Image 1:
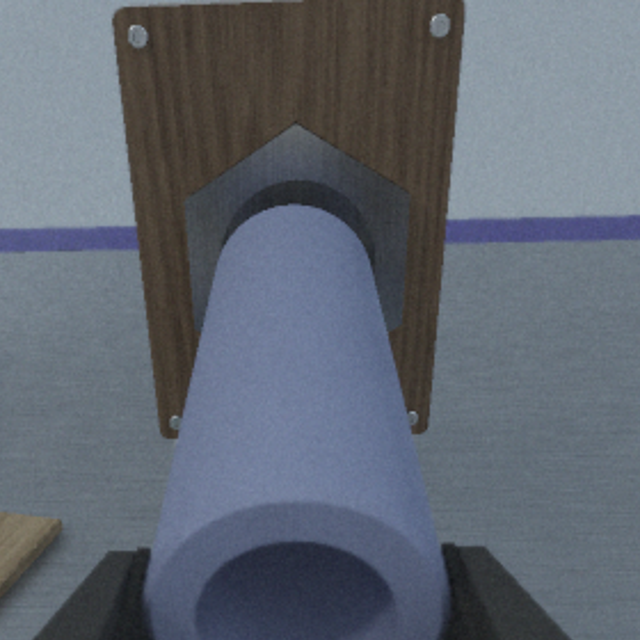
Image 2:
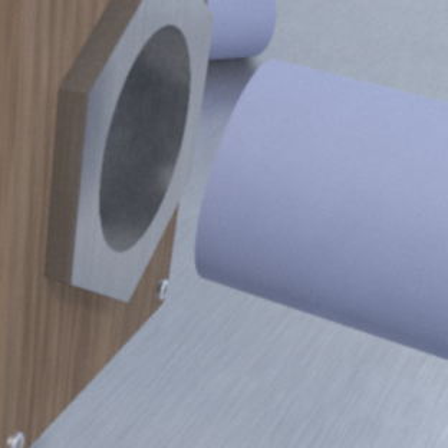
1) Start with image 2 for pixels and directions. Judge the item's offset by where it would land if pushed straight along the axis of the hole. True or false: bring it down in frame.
False
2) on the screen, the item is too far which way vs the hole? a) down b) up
a
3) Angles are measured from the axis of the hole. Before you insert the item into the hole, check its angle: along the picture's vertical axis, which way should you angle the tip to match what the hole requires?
Down
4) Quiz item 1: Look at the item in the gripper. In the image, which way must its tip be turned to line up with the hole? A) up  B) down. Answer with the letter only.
B
